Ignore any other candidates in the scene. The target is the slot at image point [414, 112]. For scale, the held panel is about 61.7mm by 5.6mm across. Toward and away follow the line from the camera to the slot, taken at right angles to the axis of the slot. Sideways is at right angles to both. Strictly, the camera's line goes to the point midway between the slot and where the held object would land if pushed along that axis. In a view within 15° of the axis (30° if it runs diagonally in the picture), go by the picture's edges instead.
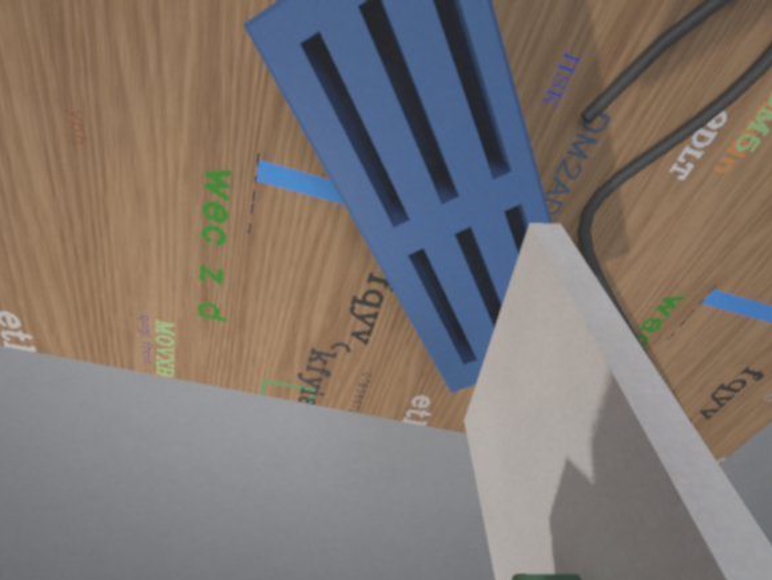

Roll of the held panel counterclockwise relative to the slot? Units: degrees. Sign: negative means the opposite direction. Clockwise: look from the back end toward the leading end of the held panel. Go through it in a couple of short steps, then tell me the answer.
Across its leading end, its midline runs from (489, 343) to (513, 343)
Matched to the slot, that would run from (489, 347) to (513, 339)
So it's rolled about 29° clockwise
=> -29
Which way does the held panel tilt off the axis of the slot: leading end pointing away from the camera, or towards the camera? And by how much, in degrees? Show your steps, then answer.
Leading end at (501, 343)
30 mm back along its center line: (541, 465)
If it were straight, that would be at (546, 452)
The difference has a component of 12.3 px away from the camera
At about 3.47 px/mm, that's 12.3 / 3.47 = 3.5 mm
Its back end leans asin(3.5 / 30) = 7° that way, so its leading end points towards the camera
=> 7 degrees towards
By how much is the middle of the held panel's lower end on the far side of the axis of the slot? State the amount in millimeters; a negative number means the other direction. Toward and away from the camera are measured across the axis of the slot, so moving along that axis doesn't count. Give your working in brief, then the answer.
Leading end at (501, 343), slot at (414, 112)
Gap along the axis ≈ 69.4 mm
Pushed straight in, it lands at (453, 224)
Its miss has a component of 116.6 px away from the camera
Scale that way ≈ 2.92 px/mm
Offset = 116.6 / 2.92 = 39.9 mm
=> 39.9
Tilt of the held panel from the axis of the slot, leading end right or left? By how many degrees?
3 degrees right
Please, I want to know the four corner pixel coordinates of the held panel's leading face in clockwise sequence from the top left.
(529, 222), (560, 223), (483, 420), (464, 420)
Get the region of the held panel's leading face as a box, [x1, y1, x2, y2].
[464, 222, 560, 420]
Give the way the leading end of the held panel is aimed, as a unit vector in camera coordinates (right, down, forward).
[-0.02, -0.69, 0.73]
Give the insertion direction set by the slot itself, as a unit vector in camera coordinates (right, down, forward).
[-0.01, -0.59, 0.81]
